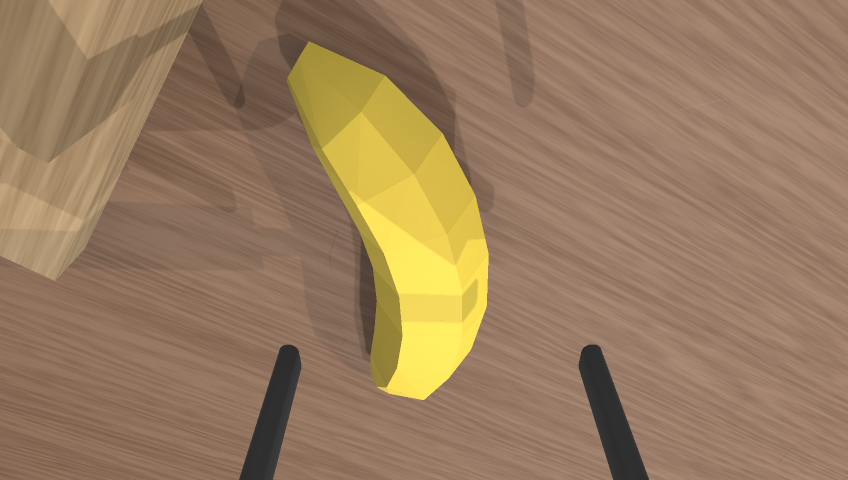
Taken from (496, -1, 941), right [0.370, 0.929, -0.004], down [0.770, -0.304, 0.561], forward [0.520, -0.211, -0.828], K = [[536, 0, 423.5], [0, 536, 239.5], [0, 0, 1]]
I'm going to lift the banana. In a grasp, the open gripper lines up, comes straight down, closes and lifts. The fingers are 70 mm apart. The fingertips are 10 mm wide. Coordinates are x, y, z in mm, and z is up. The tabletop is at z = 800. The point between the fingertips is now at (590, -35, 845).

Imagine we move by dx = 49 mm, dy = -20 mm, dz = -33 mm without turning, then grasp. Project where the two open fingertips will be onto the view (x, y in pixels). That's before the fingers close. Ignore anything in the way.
(336, 390) and (531, 390)

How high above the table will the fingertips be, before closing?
12 mm

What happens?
It slips out as the fingers close.

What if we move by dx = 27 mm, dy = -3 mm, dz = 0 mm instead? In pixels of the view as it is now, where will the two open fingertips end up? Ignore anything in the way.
(339, 421) and (590, 421)

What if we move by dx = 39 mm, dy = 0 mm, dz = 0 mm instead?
(367, 444) and (608, 444)
